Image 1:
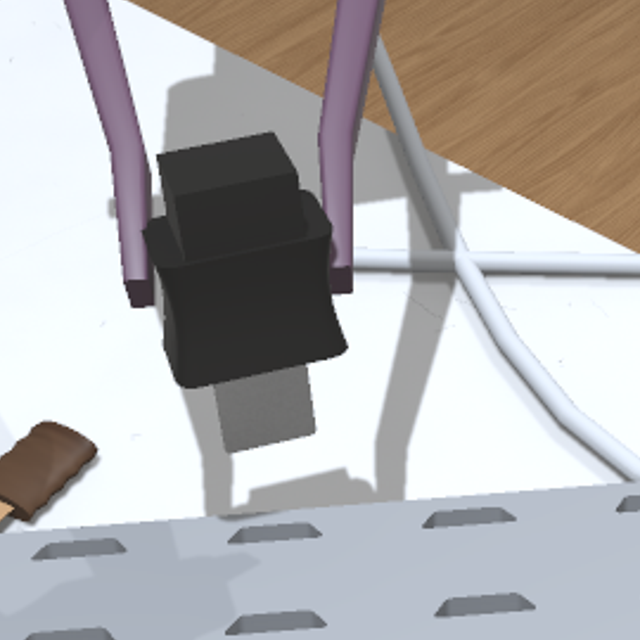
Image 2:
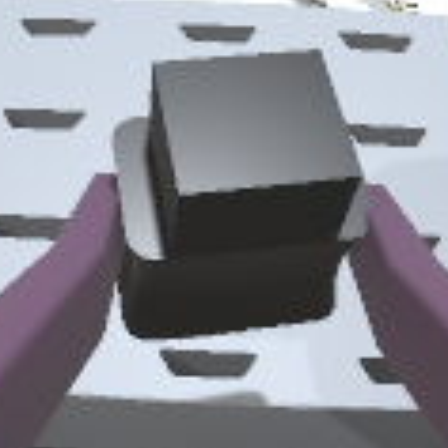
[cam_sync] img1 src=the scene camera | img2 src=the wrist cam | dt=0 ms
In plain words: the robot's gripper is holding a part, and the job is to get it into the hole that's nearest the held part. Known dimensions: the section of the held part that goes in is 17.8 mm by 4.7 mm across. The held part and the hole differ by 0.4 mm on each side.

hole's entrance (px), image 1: (274, 532)
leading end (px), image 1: (269, 438)
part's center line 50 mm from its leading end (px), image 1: (230, 198)
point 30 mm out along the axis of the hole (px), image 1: (260, 401)
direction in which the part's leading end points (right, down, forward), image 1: [0.10, 0.85, 0.52]
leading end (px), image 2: (209, 324)
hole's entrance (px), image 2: (207, 364)
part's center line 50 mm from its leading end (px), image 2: (247, 150)
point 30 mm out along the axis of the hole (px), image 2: (217, 291)
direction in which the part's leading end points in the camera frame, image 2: [0.01, 0.56, 0.83]
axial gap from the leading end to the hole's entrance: 20.8 mm
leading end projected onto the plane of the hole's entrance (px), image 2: (203, 371)
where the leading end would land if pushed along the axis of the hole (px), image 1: (278, 527)
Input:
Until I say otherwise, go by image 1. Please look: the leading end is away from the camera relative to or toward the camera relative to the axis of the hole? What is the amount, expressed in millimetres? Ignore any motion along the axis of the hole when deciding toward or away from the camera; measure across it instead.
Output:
away, 1.5 mm
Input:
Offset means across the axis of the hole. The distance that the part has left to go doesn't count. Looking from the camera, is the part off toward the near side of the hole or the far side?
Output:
Far side
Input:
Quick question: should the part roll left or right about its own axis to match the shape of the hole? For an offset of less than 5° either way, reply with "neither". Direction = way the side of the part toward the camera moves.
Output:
left
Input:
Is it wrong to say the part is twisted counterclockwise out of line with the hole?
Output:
No
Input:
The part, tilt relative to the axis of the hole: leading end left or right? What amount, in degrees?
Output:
right, 2.5°
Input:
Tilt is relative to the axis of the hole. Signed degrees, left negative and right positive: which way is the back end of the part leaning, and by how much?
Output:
-2.5°
